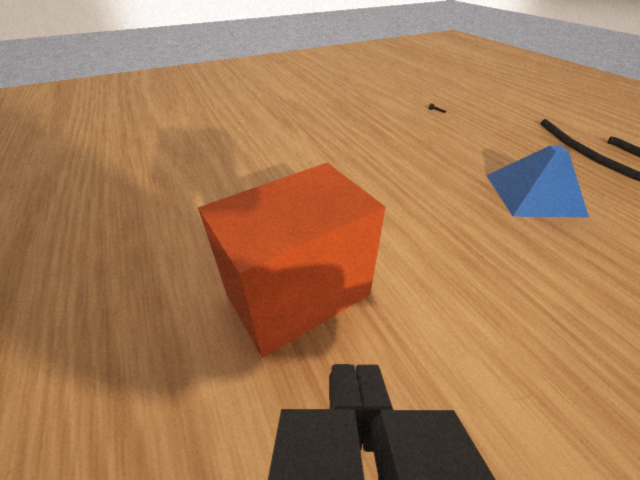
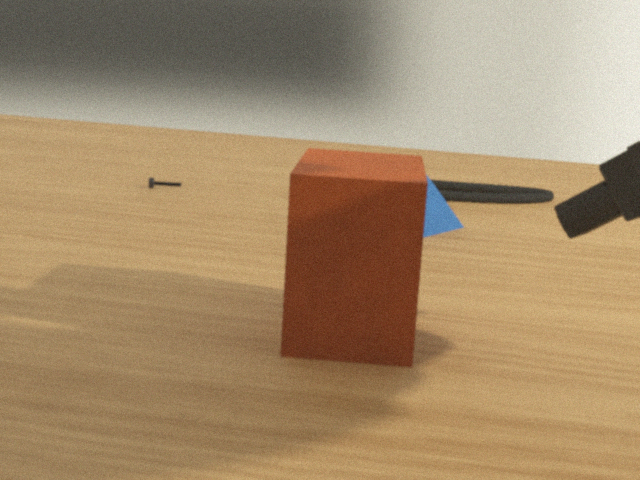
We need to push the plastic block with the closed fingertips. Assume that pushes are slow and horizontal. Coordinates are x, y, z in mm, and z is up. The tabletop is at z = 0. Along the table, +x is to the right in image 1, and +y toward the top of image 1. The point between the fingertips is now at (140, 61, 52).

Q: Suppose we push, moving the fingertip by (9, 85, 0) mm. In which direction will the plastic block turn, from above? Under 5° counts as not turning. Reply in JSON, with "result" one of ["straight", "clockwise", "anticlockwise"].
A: {"result": "anticlockwise"}
